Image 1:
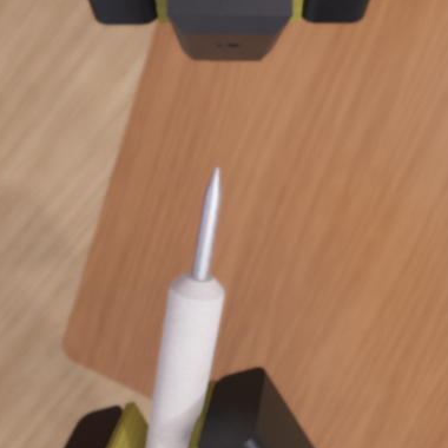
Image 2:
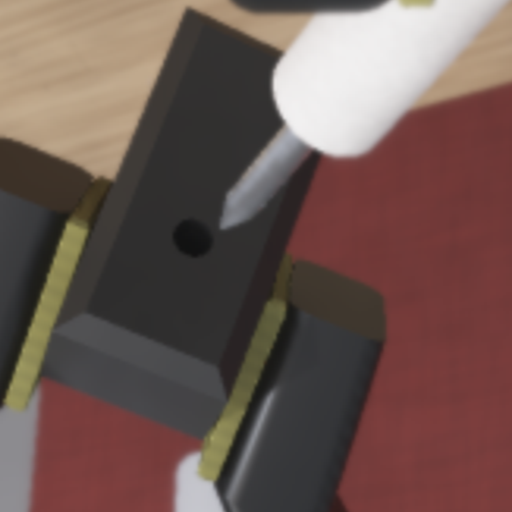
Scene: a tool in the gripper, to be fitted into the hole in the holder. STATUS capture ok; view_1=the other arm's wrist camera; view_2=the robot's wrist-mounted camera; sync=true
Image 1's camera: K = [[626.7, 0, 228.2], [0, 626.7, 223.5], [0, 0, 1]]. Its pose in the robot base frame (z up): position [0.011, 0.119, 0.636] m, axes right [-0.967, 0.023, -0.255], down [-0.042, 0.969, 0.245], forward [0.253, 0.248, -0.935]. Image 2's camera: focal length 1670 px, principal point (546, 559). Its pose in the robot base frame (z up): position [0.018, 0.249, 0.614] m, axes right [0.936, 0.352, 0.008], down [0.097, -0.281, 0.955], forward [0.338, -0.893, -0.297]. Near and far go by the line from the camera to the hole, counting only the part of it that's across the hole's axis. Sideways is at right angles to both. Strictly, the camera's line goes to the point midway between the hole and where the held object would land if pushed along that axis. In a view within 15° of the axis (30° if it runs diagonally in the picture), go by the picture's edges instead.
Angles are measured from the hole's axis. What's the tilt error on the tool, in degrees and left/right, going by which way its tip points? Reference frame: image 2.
8.4° left
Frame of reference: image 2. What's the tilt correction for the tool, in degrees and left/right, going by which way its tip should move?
8.4° right
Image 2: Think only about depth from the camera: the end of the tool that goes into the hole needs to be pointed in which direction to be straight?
Away from the camera
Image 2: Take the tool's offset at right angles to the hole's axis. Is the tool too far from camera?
No
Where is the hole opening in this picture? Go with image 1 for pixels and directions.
(228, 45)
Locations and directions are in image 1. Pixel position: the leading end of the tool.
(217, 167)
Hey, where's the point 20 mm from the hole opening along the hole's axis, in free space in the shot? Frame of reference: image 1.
(227, 182)
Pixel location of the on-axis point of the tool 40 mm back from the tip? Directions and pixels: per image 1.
(177, 403)
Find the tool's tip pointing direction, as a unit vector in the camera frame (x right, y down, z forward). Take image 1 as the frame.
[0.17, -0.93, -0.33]
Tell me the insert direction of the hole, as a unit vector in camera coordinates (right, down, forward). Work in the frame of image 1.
[0.01, -0.99, -0.14]
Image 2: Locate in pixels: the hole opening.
(193, 237)
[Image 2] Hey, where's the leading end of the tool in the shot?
(222, 227)
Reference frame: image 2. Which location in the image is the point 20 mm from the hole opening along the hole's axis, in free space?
(234, 146)
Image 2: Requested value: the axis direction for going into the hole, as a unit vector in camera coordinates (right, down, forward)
[-0.35, 0.17, 0.92]
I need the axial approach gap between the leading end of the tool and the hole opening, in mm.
17.5 mm
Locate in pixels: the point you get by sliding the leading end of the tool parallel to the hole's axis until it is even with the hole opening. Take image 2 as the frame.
(187, 298)
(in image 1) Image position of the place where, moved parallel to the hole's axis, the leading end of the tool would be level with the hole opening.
(218, 39)
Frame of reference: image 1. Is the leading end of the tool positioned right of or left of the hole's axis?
Left
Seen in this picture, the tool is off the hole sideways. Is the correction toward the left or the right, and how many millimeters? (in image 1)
Toward the right, 1.4 mm
